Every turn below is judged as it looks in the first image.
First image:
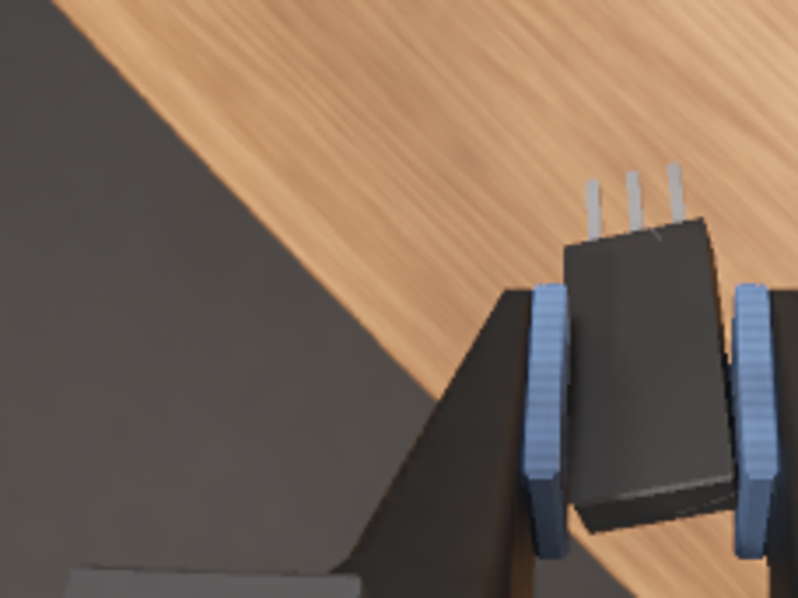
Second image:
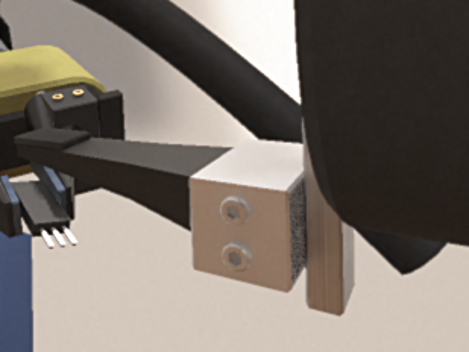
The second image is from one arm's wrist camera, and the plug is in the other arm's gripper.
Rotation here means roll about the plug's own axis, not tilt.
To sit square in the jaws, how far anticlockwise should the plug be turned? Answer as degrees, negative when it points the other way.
-13

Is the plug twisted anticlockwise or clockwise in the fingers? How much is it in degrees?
13° anticlockwise
